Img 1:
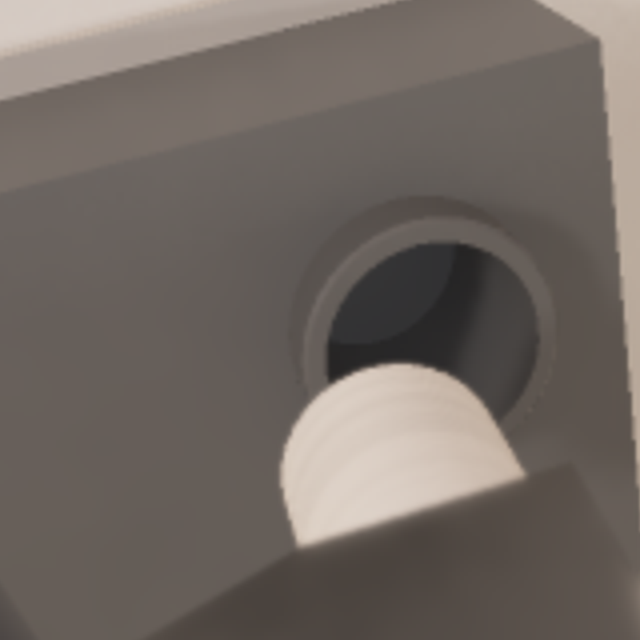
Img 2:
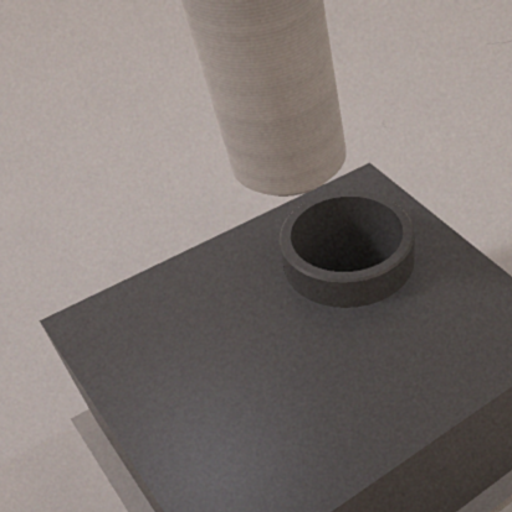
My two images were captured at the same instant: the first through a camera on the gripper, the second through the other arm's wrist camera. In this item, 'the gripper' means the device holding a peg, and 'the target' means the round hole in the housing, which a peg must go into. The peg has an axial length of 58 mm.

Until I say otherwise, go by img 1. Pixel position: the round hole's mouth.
(433, 351)
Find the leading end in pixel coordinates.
(387, 460)
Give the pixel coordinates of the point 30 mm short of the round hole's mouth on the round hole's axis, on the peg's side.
(537, 497)
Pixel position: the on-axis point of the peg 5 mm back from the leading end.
(398, 486)
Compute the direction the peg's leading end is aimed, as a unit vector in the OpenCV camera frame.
[-0.17, -0.55, 0.82]
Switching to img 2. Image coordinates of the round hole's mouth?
(346, 232)
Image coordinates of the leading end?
(291, 167)
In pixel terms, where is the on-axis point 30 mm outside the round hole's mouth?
(333, 81)
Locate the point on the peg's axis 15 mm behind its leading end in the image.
(272, 82)
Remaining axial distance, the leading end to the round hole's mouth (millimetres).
18.4 mm
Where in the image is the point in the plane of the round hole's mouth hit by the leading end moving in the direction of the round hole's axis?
(304, 253)
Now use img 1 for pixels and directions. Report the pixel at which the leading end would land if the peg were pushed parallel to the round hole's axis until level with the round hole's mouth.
(338, 374)
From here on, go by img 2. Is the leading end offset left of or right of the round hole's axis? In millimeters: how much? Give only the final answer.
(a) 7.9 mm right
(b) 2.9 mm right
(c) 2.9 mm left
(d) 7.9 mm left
d
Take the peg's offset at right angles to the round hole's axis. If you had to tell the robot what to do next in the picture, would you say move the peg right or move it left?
I'd say move it right.
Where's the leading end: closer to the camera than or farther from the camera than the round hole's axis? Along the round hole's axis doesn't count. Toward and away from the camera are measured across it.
Closer
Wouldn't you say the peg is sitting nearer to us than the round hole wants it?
Yes
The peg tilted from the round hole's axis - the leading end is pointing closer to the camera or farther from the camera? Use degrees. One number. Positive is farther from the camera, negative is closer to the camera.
0
